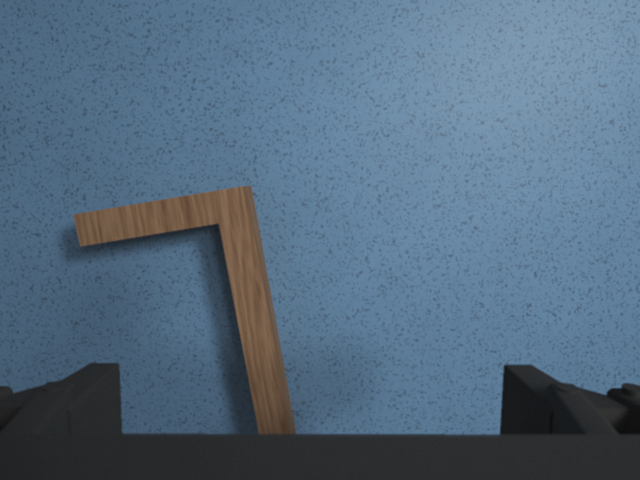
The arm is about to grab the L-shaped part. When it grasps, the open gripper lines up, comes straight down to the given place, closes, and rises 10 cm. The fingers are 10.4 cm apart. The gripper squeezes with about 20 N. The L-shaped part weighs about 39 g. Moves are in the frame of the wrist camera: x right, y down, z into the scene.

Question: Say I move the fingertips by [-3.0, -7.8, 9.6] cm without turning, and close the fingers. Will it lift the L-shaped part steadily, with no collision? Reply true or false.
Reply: false

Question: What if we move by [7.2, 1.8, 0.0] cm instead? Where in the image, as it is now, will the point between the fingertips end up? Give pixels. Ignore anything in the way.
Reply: [577, 470]

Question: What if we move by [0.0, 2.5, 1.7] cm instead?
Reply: [313, 464]
